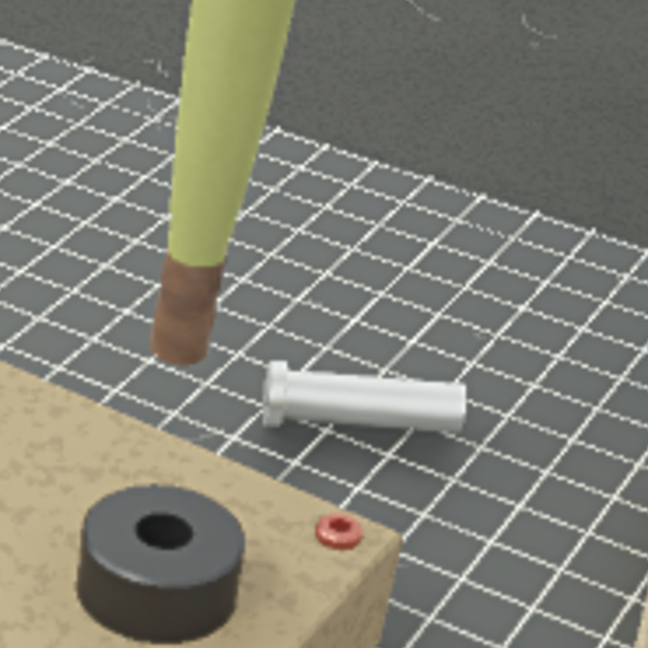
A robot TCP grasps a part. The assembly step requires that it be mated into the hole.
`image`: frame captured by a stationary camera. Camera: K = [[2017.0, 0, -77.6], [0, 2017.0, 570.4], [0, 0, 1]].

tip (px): (178,350)
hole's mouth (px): (164,531)
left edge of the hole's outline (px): (134,527)
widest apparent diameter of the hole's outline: 59 px
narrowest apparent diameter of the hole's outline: 36 px
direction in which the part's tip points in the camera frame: [-0.08, 0.77, 0.63]
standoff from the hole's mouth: 20 mm
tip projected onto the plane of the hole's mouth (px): (158,507)
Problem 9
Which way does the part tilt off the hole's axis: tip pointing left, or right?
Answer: left
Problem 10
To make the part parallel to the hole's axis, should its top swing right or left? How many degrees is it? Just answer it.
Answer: left, 3°
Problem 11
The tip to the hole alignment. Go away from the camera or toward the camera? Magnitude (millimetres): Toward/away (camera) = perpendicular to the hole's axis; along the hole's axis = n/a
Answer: toward, 4 mm
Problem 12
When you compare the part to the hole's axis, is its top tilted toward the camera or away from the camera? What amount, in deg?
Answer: away, 1°
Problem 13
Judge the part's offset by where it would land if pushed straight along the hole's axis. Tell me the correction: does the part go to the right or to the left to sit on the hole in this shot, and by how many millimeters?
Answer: To the right, 1 millimeter
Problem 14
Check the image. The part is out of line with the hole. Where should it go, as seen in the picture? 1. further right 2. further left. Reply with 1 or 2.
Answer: 1
